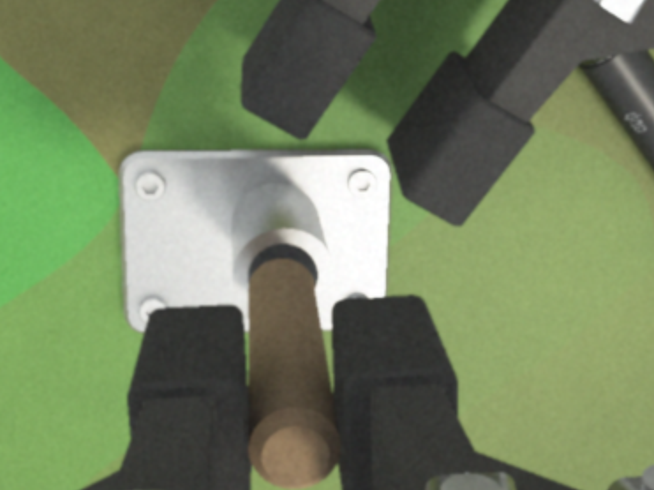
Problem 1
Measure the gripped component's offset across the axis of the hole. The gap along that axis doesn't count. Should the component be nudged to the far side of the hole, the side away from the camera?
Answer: No

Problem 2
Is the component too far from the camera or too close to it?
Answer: Too far from the camera, by 0.6 mm.

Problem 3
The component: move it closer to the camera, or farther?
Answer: Closer
